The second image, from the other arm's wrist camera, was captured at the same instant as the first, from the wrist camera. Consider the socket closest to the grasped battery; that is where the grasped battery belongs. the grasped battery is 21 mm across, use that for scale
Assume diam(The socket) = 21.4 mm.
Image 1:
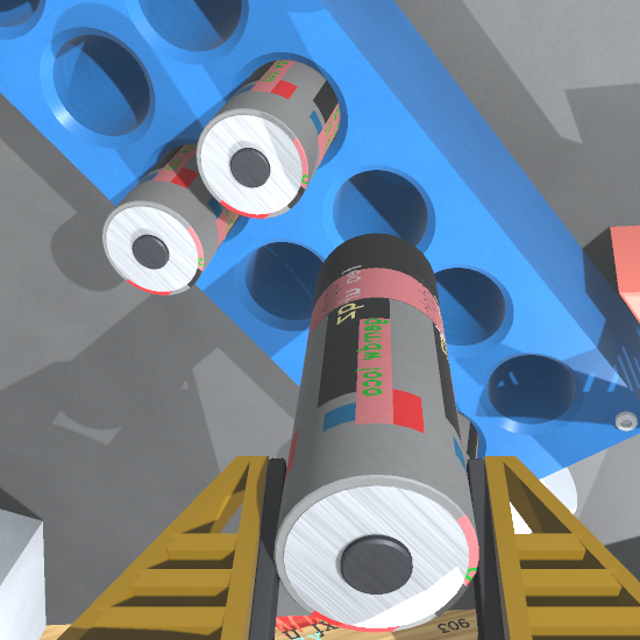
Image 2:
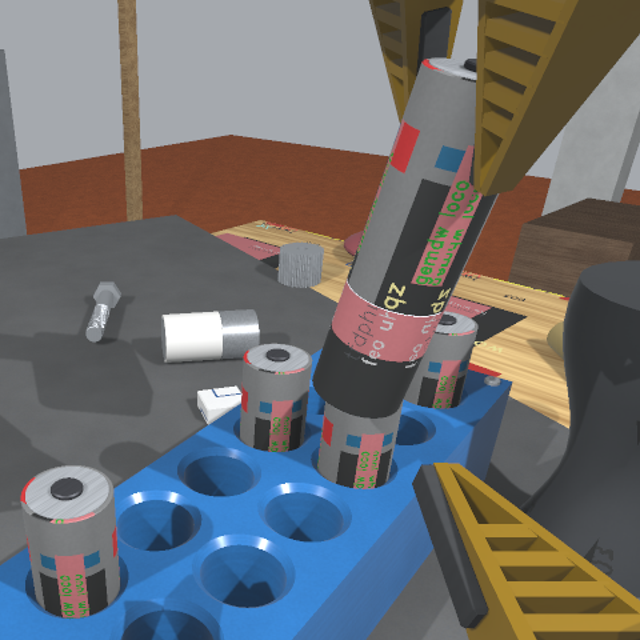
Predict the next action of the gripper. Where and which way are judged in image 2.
Tilt the grasped battery's rear end 10.8° to the left and 5.2° away from the viewer, pivoting on its leading end. Shift the grasped battery 8.7 mm to the left and 2.9 mm away from the viewer. Then guide it straight in.
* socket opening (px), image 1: [378, 219]
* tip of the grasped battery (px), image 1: [376, 289]
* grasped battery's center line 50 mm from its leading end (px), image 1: [376, 450]
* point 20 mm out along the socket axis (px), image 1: [362, 263]
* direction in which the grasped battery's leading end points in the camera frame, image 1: [0.00, -0.49, 0.87]
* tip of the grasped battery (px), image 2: [355, 391]
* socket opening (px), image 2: [304, 510]
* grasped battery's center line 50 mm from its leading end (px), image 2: [438, 185]
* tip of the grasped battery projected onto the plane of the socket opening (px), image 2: [335, 522]
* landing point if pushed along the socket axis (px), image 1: [407, 193]
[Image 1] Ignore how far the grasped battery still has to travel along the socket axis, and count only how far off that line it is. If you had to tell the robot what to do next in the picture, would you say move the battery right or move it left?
I'd say move it left.
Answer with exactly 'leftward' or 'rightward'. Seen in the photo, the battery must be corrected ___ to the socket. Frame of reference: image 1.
leftward
